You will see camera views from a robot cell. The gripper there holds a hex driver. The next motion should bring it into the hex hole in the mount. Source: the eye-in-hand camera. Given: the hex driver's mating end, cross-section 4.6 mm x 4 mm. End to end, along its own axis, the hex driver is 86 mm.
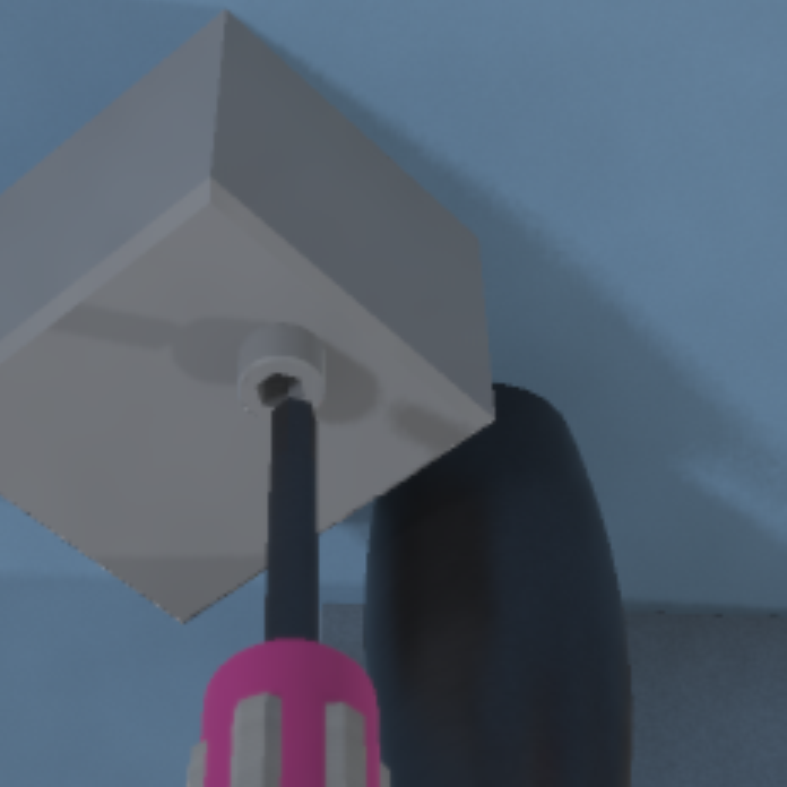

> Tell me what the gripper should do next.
Swing the hex driver's tail end 10° away from the viewer, pivoting on its leading end. Move the hex driver 1 mm to the left and 1 mm away from the viewer. Then push it straight in.
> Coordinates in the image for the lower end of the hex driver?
(294, 414)
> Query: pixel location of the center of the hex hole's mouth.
(280, 391)
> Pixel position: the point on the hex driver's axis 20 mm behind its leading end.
(292, 532)
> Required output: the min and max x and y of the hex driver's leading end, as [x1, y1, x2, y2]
[272, 395, 315, 432]
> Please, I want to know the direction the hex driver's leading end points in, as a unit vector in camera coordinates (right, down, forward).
[-0.01, -0.45, 0.89]
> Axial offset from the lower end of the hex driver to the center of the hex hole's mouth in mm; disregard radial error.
5 mm
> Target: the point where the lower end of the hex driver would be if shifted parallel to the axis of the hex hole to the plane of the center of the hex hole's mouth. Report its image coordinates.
(295, 382)
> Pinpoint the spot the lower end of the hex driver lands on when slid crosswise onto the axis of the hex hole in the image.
(279, 423)
